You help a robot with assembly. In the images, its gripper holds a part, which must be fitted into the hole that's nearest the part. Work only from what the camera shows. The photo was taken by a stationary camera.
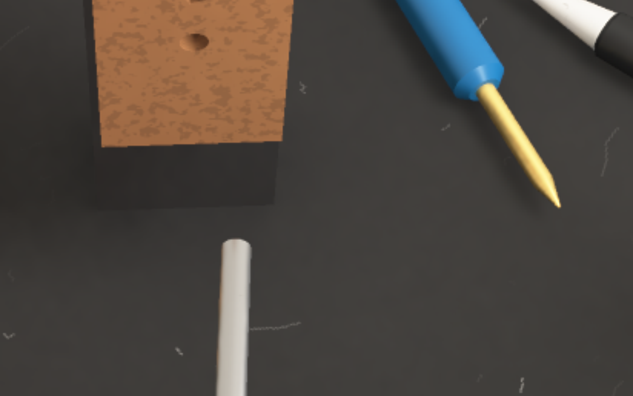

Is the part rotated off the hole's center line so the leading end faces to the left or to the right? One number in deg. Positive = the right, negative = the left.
+5.3
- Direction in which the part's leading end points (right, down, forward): [0.08, -0.69, 0.72]
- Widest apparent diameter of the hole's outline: 30 px
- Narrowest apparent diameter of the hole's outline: 17 px
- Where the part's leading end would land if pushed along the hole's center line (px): (221, 41)
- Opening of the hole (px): (194, 42)
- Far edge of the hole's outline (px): (194, 51)
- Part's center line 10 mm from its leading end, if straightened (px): (241, 318)
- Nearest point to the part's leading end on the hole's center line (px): (206, 246)

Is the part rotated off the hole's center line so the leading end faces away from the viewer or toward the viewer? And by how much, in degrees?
7.0° away
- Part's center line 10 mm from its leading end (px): (233, 313)
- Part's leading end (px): (236, 245)

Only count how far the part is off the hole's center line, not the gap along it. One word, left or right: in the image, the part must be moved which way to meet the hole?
left

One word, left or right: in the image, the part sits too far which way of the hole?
right
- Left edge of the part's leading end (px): (221, 245)
